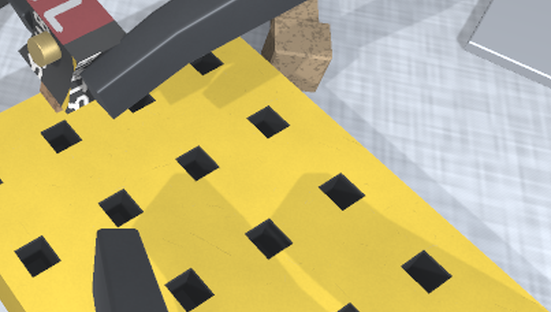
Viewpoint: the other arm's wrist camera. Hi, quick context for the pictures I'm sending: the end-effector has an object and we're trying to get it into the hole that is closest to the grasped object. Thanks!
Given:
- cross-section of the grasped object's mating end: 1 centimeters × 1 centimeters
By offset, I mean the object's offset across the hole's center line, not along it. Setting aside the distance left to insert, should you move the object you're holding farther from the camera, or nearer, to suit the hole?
Farther
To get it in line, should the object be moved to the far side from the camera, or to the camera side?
To the far side from the camera, 5.4 mm.
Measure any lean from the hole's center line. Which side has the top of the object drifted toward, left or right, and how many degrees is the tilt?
Right, 4°
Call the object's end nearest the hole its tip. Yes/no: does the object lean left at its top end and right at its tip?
no
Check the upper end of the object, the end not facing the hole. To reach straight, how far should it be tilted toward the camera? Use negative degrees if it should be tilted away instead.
-5°
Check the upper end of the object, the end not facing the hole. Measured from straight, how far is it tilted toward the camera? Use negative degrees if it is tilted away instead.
5°
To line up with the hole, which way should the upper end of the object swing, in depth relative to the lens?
Away from the lens
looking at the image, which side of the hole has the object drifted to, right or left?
left
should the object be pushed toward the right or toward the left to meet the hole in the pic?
toward the right
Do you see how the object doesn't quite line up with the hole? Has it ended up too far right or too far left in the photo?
It's ended up too far left.
